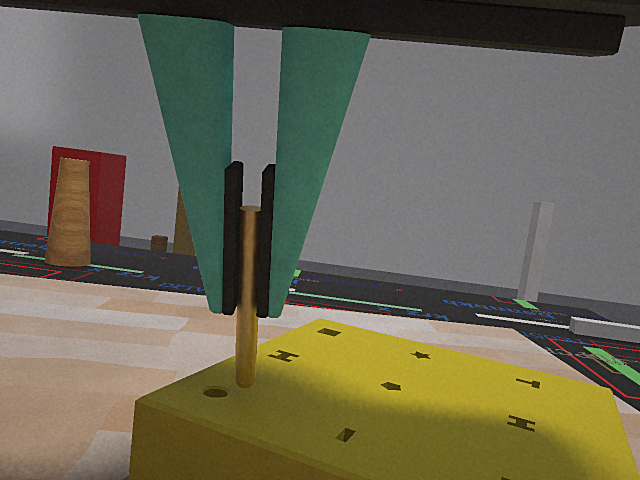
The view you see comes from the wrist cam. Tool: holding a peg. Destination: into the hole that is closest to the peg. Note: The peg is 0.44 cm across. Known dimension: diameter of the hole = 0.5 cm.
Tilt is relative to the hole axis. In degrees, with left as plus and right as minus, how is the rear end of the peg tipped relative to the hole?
+4°
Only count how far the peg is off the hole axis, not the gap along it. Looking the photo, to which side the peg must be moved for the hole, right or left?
Left
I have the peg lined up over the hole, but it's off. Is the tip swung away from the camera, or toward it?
Away from the camera.
